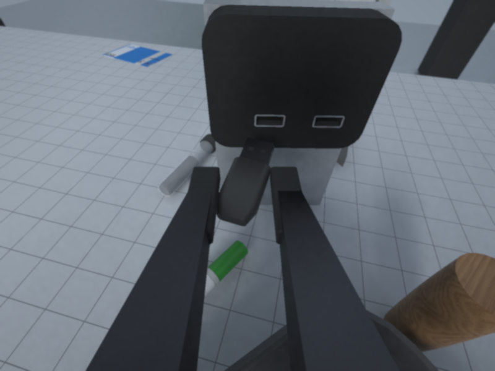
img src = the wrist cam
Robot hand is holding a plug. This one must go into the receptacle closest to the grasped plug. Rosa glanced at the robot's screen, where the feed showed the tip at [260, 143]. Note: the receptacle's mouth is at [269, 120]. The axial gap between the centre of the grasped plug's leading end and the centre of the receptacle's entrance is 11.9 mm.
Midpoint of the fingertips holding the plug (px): [245, 173]
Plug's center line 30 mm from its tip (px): [238, 202]
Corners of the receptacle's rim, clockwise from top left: [256, 116], [283, 116], [282, 125], [255, 125]
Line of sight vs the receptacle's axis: 33°
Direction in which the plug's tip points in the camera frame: [0.31, -0.81, 0.49]
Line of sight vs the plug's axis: 50°
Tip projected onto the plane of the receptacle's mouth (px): [259, 127]
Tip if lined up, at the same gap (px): [271, 136]
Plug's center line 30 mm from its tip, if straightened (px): [265, 196]
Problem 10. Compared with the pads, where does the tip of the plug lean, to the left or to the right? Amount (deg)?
Right, 18°
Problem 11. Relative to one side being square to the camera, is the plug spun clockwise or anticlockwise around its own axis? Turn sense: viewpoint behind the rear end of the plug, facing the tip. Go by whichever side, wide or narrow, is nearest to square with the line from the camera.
Anticlockwise
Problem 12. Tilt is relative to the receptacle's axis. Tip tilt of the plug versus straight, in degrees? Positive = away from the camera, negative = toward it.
-9°
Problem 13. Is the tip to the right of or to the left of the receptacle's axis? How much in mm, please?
Left, 5 mm
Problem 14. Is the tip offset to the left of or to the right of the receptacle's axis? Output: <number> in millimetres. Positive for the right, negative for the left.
-5
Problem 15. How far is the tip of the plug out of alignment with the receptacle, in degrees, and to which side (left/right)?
20 degrees, right
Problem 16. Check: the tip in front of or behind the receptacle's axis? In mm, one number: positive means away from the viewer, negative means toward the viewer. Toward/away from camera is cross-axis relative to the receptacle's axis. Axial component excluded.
+3
